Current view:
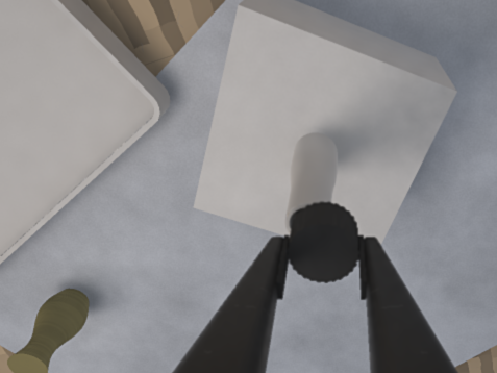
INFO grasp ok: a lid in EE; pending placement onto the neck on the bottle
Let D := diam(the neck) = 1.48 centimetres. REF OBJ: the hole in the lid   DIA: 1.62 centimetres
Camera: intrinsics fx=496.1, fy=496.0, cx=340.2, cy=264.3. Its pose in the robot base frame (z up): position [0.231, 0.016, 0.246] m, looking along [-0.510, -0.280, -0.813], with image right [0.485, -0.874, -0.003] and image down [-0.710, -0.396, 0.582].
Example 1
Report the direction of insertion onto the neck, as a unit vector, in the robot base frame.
[0.00, 0.00, -1.00]
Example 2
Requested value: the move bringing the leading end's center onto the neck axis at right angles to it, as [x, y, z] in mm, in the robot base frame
[-2.8, 4.7, 0.0]
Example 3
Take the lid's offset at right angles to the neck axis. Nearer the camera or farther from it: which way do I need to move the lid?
Farther from it.
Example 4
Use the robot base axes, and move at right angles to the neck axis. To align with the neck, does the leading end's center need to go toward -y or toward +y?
+y
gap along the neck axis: 5 mm
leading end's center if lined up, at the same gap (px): (307, 231)
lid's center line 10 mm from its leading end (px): (323, 249)
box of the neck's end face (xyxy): [284, 203, 331, 243]
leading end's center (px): (324, 231)
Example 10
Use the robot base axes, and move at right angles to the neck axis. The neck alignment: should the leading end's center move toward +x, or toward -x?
-x
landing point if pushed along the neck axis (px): (325, 223)
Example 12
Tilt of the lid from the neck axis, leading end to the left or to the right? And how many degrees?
0°
